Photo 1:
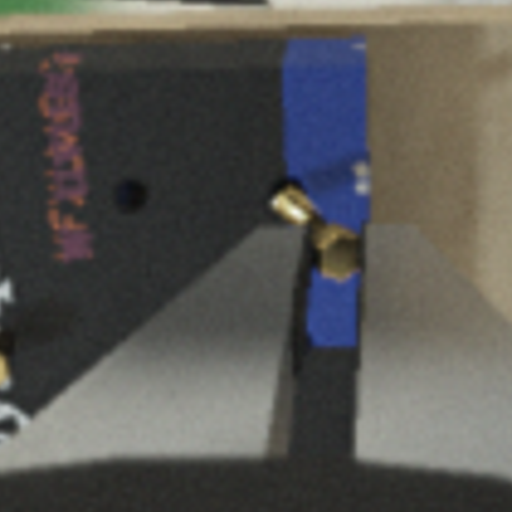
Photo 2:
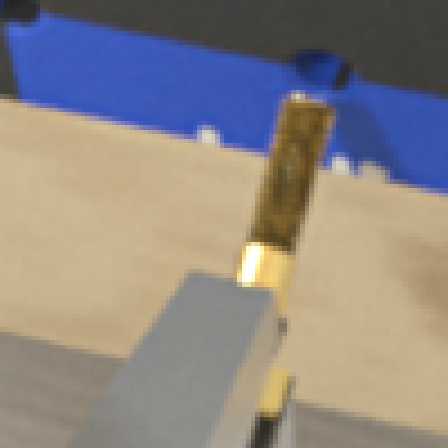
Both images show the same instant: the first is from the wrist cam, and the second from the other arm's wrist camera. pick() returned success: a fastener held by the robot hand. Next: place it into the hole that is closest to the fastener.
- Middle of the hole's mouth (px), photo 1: (289, 194)
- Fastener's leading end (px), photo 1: (288, 201)
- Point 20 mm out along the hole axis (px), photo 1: (276, 270)
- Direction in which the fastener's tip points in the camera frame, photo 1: [-0.38, -0.26, 0.89]
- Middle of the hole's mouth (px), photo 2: (321, 75)
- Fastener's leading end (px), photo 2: (309, 104)
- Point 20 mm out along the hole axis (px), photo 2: (196, 385)
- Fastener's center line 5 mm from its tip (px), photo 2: (285, 194)
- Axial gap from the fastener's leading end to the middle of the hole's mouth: 2 mm
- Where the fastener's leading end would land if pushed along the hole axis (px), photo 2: (321, 75)
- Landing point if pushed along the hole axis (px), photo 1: (289, 194)
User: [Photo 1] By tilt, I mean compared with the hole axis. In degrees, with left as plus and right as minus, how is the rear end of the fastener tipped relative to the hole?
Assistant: -21.3°
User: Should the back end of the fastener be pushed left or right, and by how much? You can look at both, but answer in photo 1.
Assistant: Left, 21.3°
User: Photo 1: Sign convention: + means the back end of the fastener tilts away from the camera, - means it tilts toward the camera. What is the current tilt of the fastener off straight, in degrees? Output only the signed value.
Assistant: -5.3
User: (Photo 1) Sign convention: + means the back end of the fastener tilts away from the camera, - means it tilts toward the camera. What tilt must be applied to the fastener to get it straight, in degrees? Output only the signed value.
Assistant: +5.3
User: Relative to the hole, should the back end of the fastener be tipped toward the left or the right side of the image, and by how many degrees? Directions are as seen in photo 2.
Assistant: Toward the left side, 6.5 degrees
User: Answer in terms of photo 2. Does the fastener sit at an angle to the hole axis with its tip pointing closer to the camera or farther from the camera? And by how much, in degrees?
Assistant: Closer, 20.9 degrees
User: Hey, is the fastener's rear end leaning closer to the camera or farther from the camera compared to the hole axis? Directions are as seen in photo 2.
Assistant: Farther
